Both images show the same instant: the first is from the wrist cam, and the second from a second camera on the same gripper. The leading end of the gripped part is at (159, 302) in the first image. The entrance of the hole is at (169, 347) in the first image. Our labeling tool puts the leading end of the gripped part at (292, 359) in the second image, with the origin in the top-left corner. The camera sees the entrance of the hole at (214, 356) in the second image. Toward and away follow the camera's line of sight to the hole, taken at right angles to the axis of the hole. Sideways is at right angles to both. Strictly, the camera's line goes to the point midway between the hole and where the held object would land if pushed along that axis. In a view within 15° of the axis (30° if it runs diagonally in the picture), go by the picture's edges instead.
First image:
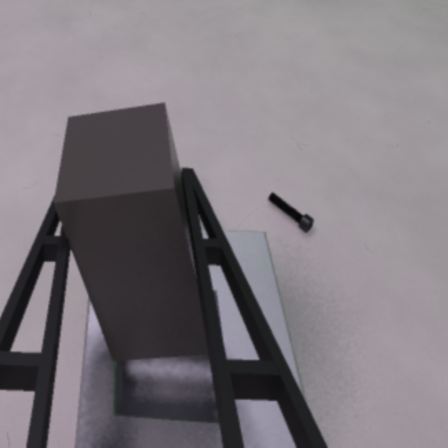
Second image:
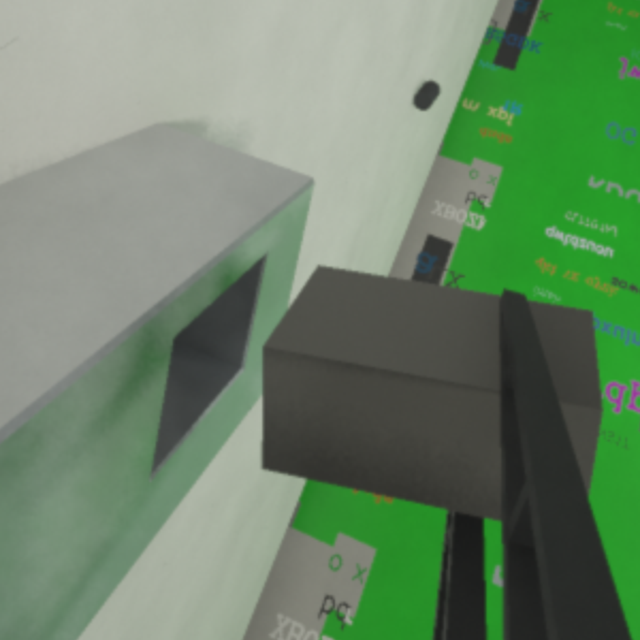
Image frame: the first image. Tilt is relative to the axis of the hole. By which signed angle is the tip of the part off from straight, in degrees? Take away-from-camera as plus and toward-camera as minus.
-4°
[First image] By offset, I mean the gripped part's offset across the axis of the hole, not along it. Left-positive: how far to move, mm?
-2.8 mm
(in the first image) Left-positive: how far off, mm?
2.8 mm
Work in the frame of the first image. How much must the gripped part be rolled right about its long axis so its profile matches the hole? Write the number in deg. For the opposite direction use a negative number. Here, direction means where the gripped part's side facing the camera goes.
-2
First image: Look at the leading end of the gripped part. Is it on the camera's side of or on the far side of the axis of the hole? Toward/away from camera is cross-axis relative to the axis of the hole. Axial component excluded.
far side
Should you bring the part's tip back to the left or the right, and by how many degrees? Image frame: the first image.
The left, 10°
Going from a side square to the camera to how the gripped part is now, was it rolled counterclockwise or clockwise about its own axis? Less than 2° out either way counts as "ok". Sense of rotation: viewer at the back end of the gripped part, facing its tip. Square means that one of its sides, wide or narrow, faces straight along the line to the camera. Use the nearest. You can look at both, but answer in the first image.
clockwise
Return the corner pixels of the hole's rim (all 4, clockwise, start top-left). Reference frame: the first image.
(119, 287), (215, 292), (232, 421), (114, 412)
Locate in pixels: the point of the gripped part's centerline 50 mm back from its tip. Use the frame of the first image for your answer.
(126, 187)
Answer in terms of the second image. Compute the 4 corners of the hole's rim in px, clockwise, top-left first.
(175, 338), (266, 254), (243, 369), (151, 478)
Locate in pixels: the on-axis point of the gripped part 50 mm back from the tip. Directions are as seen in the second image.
(517, 402)
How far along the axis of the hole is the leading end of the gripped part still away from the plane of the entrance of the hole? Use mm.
15.9 mm
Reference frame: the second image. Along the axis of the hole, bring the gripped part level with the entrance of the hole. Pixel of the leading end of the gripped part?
(228, 333)
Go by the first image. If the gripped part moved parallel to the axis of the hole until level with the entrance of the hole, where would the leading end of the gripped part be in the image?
(160, 329)
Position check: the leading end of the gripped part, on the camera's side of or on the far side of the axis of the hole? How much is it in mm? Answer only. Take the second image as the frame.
far side, 1.6 mm
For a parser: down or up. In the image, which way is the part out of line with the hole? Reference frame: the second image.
up
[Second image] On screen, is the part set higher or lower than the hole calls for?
higher
